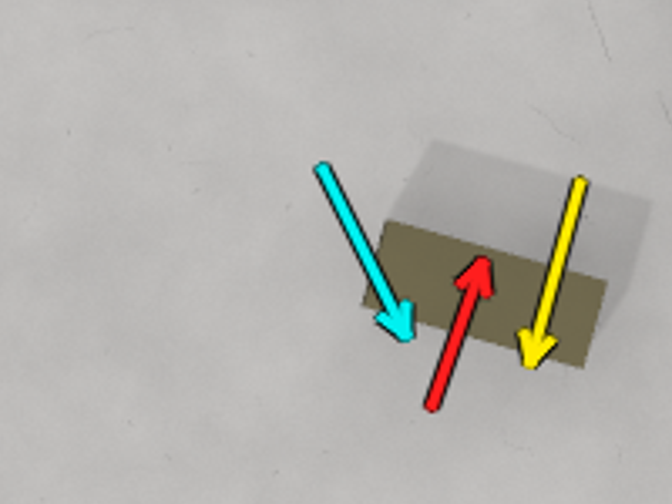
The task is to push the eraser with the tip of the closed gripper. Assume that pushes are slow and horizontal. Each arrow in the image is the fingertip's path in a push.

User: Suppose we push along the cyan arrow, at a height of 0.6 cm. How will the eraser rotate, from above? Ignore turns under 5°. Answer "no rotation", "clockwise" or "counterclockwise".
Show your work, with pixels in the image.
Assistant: The push goes from (322, 168) to (405, 335).
In the image, it goes mostly down.
The center of mass is at (483, 293).
The push's line passes left of the center of mass.
Pushing down, left of the center of mass, turns it counterclockwise.
Answer: counterclockwise
